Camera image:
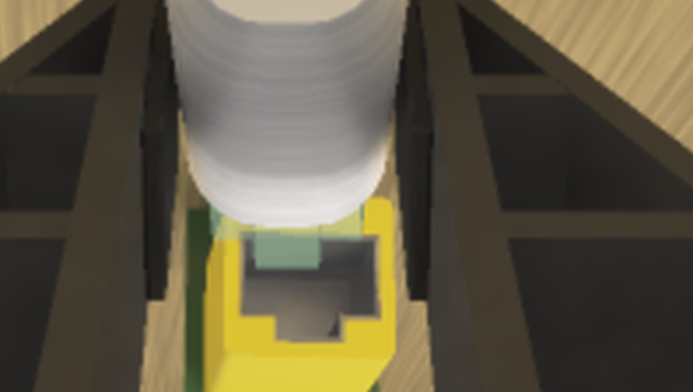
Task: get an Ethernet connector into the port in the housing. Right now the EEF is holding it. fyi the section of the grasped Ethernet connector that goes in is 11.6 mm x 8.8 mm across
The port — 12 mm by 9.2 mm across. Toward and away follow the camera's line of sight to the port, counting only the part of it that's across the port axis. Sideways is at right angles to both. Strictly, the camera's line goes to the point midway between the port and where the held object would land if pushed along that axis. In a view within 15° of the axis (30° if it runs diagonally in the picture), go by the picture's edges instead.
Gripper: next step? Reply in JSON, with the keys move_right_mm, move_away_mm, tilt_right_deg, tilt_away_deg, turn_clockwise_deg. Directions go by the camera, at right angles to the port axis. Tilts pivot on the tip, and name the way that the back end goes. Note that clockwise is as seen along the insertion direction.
{"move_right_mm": 4.3, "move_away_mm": 3.3, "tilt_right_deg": 6, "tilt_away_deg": 2, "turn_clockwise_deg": 0}
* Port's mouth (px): (309, 275)
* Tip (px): (287, 199)
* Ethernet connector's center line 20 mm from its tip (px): (287, 118)
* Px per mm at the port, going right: 11.0
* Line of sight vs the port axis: 16 deg
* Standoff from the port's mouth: 28.2 mm
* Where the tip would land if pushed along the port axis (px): (252, 288)
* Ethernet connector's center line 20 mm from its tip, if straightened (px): (318, 119)
